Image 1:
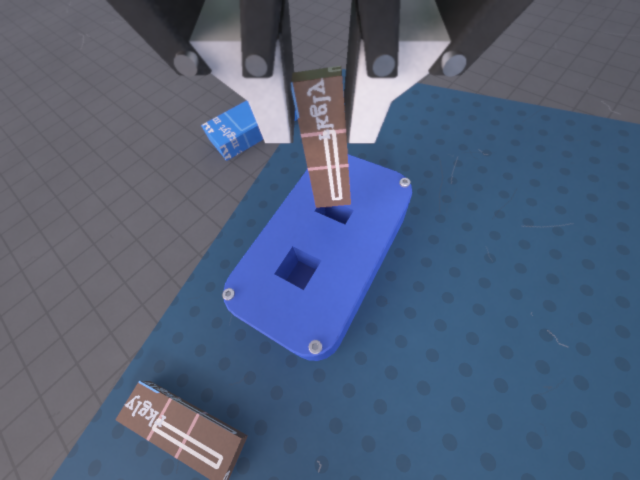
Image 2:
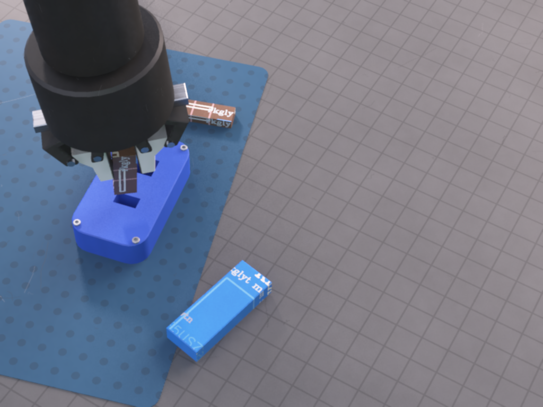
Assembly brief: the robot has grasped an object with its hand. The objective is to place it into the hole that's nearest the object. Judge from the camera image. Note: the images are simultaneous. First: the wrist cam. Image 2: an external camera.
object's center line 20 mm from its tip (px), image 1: [327, 158]

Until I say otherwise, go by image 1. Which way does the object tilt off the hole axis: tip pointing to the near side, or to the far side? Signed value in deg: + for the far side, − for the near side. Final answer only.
-12
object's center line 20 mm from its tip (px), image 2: [124, 173]
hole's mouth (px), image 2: [126, 200]

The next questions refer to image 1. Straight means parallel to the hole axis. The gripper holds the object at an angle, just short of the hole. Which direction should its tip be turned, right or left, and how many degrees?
Left, 2 degrees

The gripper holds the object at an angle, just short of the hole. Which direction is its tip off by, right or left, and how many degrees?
Right, 2 degrees
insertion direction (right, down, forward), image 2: [-0.04, 0.61, 0.79]
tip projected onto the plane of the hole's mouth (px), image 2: [126, 198]
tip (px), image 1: [333, 200]
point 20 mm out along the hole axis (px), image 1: [331, 181]
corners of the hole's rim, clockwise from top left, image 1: [323, 197], [354, 210], [345, 224], [314, 211]

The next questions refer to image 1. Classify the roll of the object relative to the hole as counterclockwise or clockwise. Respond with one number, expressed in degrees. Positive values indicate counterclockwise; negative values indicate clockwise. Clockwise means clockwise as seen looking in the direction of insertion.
30

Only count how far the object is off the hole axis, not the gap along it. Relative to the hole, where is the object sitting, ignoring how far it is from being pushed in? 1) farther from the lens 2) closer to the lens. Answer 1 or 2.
2

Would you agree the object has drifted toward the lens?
Yes
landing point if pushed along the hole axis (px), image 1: [334, 213]

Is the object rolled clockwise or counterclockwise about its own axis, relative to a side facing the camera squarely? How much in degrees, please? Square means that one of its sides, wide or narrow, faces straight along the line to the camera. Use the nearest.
5° clockwise
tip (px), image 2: [124, 188]
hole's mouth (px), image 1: [333, 210]
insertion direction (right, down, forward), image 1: [0.09, 0.46, 0.88]
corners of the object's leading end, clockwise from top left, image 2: [112, 185], [135, 182], [137, 192], [114, 195]
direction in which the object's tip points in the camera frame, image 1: [0.14, 0.63, 0.77]
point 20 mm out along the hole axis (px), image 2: [124, 180]

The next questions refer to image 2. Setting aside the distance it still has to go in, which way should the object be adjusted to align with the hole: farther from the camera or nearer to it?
Nearer
